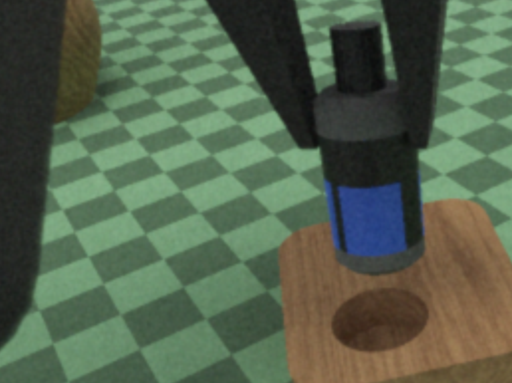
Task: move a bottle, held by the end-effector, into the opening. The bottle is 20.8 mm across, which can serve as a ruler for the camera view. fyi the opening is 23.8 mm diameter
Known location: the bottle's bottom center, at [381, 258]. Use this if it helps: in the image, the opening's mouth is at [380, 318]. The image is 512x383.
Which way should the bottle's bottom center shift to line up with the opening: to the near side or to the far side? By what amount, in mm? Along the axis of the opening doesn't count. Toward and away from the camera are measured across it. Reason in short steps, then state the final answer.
Bottom at [381, 258], opening at [380, 318]
Gap along the axis ≈ 15.5 mm
Pushed straight in, it lands at [390, 309]
Its miss has a component of 6.4 px to the far side
Scale that way ≈ 2.61 px/mm
Offset = 6.4 / 2.61 = 2.5 mm
=> near side, 2.5 mm
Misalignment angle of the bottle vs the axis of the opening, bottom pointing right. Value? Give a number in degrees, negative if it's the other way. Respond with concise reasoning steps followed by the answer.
Bottom at [381, 258]
50 mm back along its center line: [355, 29]
If it were straight, that would be at [342, 42]
The difference has a component of 16.1 px right
At about 5.23 px/mm, that's 16.1 / 5.23 = 3.1 mm
Its rear end leans asin(3.1 / 50) = 4° that way, so its bottom points left
=> -4
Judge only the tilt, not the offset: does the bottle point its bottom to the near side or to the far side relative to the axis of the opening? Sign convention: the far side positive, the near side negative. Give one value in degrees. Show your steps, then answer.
If it were straight, the bottle would be seen about 55° from end-on
It's seen about 64° from end-on
Its rear end leans 64 - 55 = 9° to the far side, so its bottom points to the near side
=> -9
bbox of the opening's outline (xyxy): [331, 287, 428, 352]
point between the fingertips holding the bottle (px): [367, 140]
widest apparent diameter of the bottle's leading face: 72 px
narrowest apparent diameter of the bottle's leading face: 31 px
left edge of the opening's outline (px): [331, 327]
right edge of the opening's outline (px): [428, 309]
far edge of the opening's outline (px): [374, 288]
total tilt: 10 degrees
